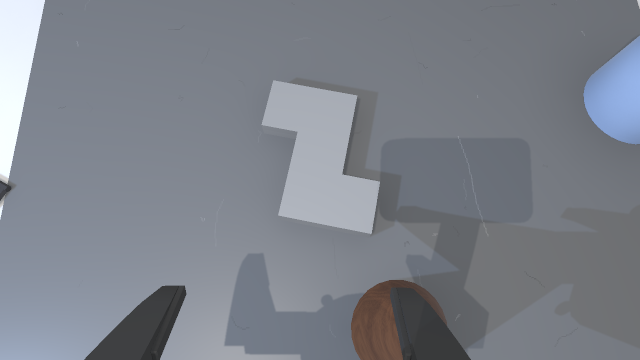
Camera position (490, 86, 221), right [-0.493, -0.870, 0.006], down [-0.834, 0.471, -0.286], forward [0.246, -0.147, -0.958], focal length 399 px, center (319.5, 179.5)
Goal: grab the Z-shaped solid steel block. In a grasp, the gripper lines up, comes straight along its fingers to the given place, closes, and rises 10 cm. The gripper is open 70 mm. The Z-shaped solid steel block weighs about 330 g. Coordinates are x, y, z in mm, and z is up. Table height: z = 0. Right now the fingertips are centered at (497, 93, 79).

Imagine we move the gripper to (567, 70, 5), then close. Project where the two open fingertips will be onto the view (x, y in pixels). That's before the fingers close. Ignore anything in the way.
(214, 160) and (336, 162)

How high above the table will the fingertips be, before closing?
5 mm

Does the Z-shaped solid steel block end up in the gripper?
No.

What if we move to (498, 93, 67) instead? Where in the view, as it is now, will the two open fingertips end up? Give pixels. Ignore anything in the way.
(195, 287) and (383, 289)

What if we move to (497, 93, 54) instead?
(206, 290) and (379, 292)

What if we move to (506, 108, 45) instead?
(170, 290) and (334, 292)

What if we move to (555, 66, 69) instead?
(195, 130) and (365, 132)
